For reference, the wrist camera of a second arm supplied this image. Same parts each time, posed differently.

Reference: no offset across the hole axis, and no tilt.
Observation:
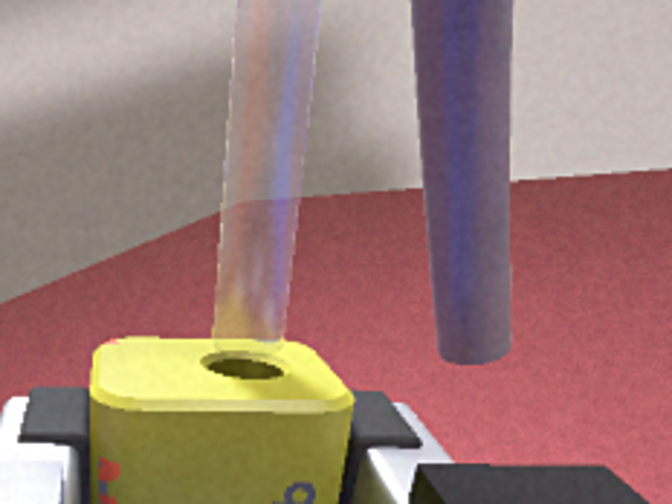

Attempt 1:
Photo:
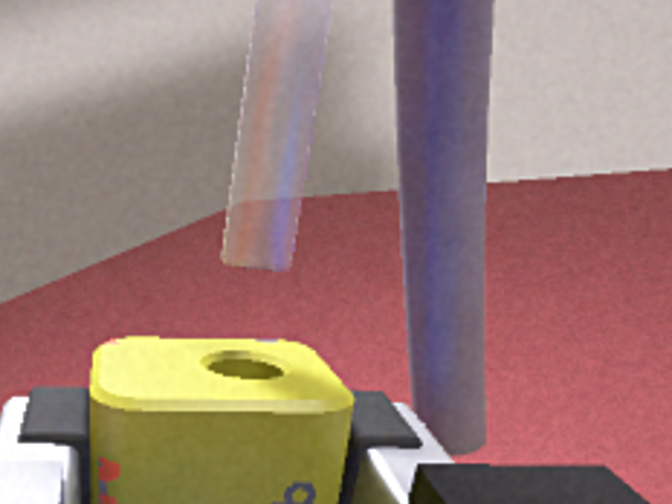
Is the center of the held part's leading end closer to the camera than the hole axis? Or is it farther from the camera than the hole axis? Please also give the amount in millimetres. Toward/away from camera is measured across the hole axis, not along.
4.8 mm farther

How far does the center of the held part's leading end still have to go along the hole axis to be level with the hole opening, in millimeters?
12.8 mm

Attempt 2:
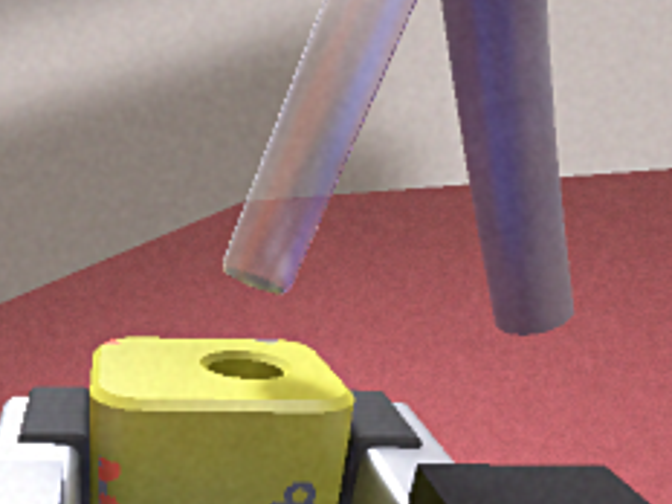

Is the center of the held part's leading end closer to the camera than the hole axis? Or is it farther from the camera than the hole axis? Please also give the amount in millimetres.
0.3 mm farther

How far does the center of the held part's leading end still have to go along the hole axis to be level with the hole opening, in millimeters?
11.9 mm

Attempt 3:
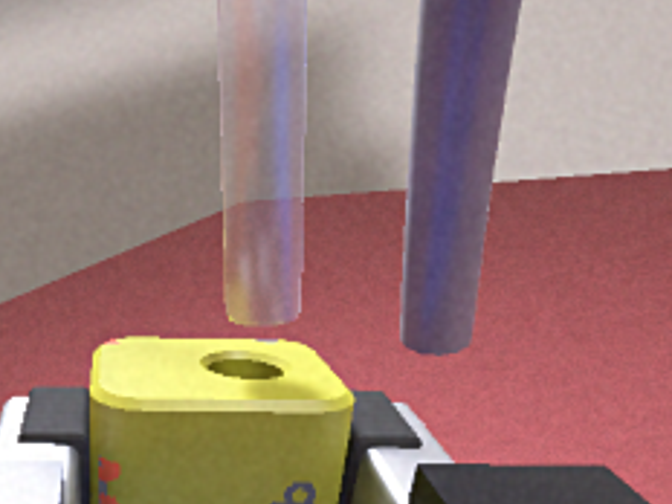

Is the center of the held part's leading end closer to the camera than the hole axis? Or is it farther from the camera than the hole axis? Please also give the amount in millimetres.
3.8 mm closer

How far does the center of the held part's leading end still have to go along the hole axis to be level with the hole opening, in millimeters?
8.0 mm
